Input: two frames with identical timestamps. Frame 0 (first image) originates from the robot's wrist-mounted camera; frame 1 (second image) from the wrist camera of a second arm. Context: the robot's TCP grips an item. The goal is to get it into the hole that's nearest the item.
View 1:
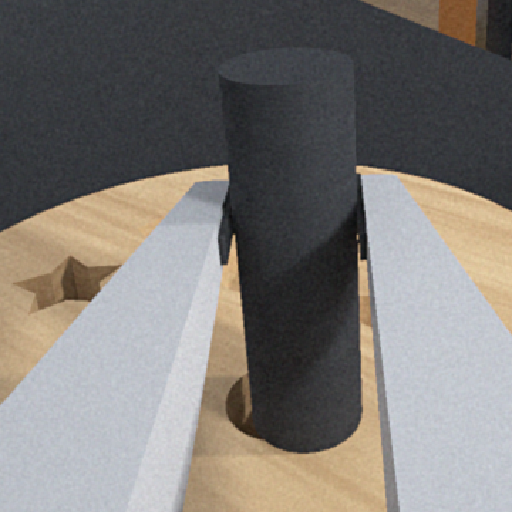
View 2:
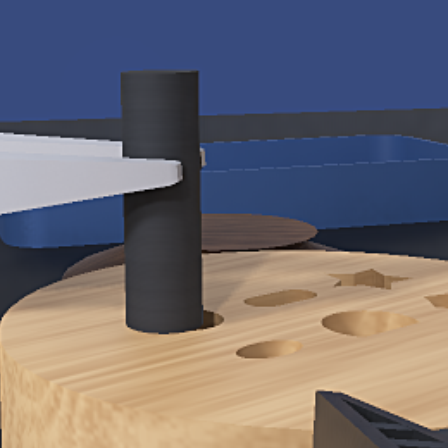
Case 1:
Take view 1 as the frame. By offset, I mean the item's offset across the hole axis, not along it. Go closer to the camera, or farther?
Farther.
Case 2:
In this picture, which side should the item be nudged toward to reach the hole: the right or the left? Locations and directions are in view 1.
It should be nudged toward the left.
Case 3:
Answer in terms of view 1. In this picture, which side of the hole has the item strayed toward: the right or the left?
It has strayed toward the right.
